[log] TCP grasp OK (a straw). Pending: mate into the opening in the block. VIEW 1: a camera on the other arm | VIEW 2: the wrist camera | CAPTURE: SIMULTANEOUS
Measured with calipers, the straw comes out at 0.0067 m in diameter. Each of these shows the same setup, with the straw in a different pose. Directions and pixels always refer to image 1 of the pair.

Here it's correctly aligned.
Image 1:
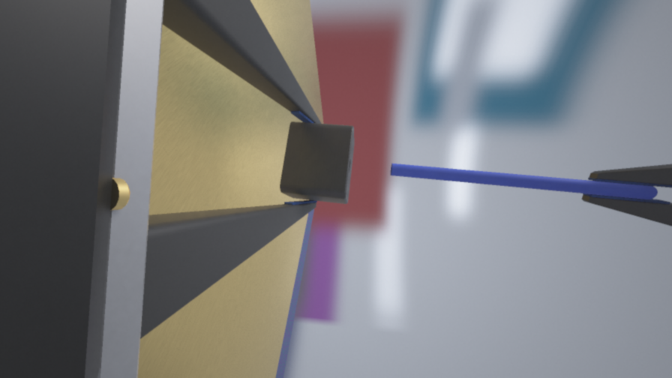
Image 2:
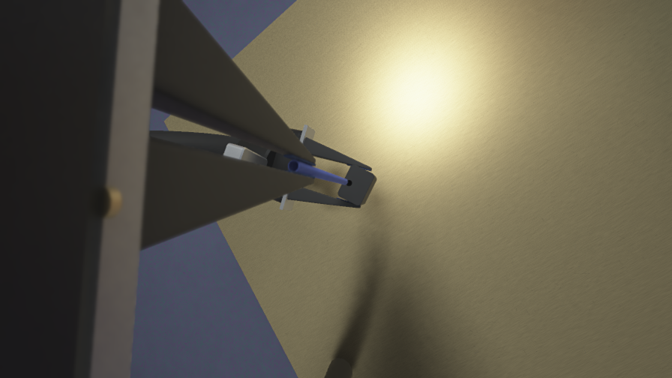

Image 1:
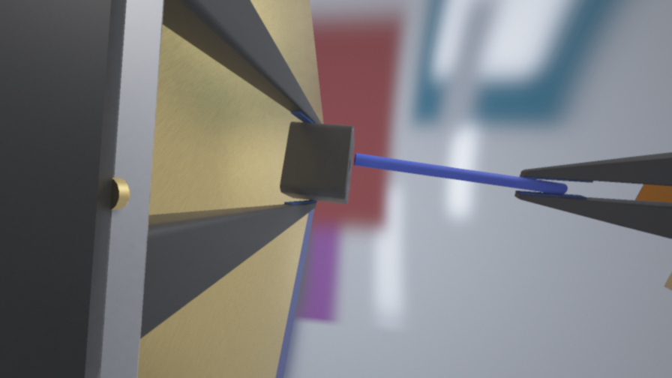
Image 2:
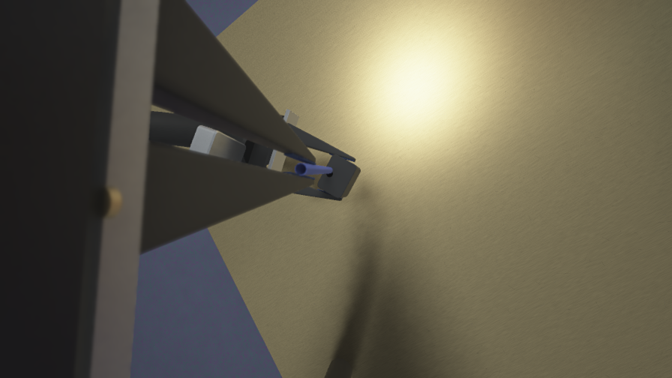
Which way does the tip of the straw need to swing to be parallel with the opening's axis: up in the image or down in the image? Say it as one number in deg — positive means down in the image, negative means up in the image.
+3.0
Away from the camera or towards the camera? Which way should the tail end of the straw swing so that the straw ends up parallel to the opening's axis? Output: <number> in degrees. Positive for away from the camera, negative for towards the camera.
-9.2
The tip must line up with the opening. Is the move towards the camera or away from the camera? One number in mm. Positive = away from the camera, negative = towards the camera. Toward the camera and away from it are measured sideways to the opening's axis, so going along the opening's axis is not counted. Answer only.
+0.2
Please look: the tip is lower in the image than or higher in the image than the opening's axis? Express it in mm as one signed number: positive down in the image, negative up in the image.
-3.7
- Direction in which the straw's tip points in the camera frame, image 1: [-0.99, -0.13, -0.05]
